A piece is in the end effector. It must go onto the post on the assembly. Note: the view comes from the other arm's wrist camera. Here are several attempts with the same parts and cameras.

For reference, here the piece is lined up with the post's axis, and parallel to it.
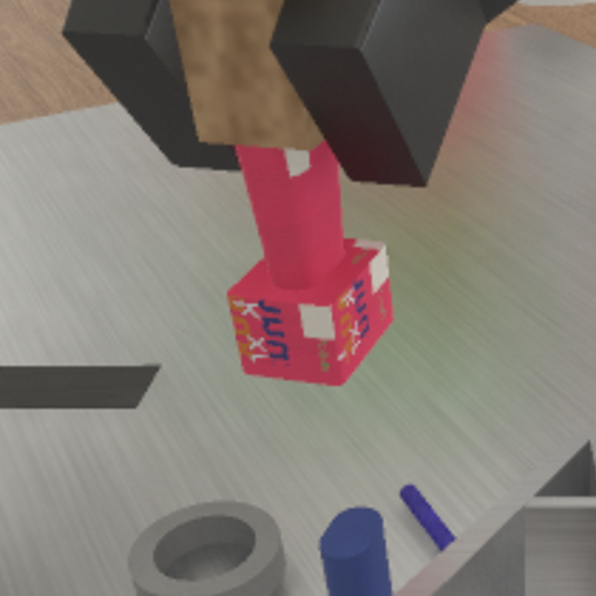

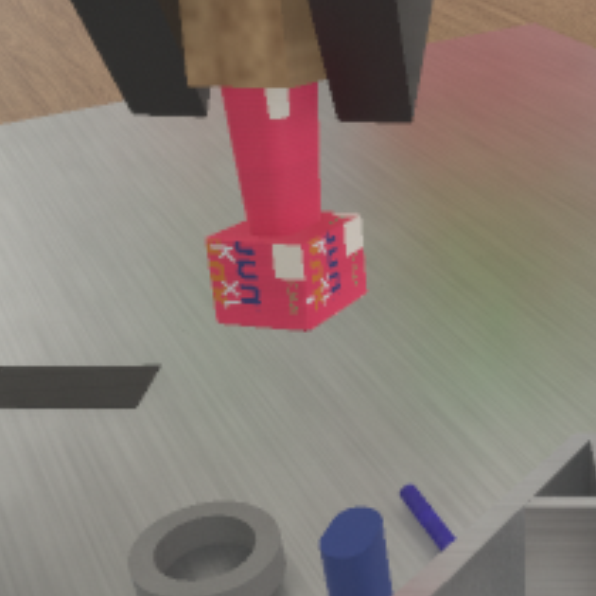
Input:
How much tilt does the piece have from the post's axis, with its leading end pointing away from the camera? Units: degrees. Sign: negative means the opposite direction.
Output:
-11
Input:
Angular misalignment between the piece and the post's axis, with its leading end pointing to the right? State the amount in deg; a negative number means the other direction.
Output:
-3
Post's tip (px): [351, 531]
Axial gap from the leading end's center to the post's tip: 30.9 mm

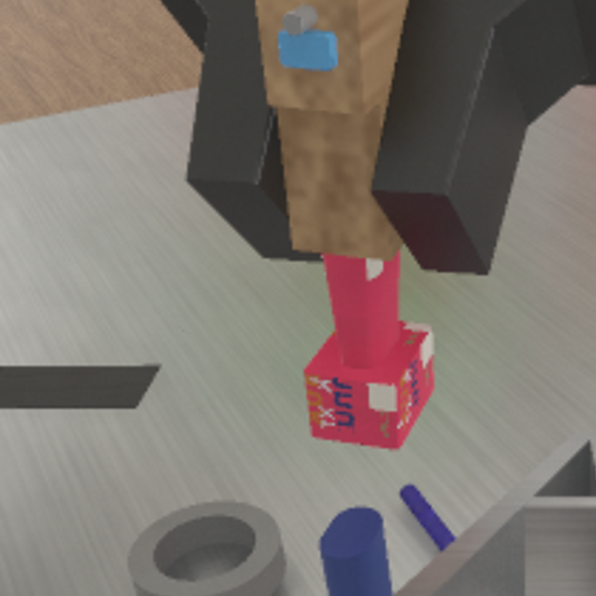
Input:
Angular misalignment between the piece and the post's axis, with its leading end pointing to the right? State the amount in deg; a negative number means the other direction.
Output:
-3
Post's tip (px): [351, 531]
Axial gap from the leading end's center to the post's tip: 10.2 mm

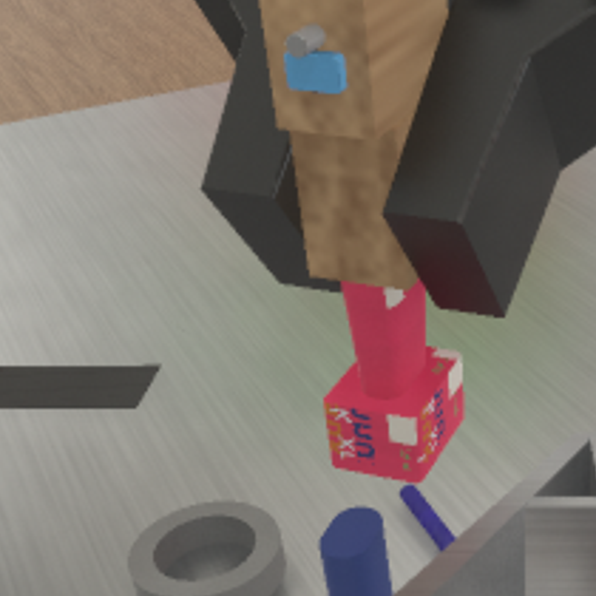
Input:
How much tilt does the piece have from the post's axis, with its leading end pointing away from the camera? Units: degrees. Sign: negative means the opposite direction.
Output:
1
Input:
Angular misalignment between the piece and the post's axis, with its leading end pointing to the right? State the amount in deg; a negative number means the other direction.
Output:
-1
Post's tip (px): [351, 531]
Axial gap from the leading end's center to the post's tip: 10.4 mm
